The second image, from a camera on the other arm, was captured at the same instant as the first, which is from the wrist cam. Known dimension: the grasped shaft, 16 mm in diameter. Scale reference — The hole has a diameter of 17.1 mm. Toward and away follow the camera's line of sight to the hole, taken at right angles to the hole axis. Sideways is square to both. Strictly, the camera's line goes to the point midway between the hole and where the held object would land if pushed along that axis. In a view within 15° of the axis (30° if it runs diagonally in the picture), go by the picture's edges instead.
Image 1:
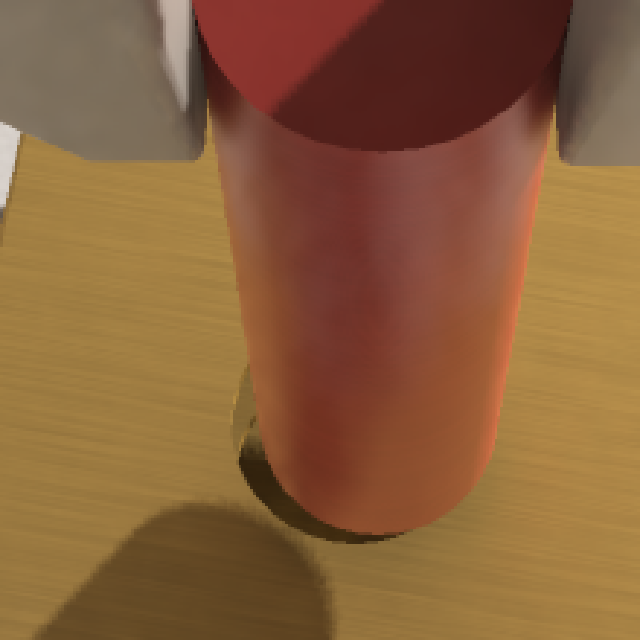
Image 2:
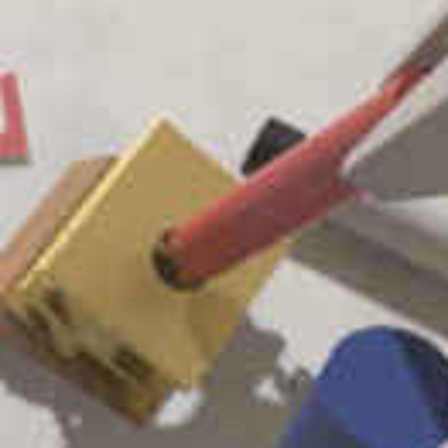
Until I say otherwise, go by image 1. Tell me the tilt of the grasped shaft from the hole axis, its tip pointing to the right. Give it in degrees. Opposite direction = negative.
1
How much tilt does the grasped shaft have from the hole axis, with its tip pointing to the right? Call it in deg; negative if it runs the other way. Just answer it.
1
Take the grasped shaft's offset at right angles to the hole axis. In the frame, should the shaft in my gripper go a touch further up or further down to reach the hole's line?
up
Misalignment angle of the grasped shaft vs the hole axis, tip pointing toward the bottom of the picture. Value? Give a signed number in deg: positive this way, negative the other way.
-2
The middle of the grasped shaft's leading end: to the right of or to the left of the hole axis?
Right
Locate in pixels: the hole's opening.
(354, 423)
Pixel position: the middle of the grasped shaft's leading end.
(378, 417)
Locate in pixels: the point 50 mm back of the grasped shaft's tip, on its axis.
(380, 212)
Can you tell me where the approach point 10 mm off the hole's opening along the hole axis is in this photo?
(357, 384)
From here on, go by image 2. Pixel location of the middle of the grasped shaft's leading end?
(200, 249)
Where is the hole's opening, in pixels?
(183, 260)
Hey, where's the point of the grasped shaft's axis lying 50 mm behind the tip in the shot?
(317, 178)
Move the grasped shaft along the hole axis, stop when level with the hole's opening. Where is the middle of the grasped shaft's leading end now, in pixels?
(189, 257)
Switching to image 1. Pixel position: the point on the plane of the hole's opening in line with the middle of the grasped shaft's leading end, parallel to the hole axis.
(376, 440)
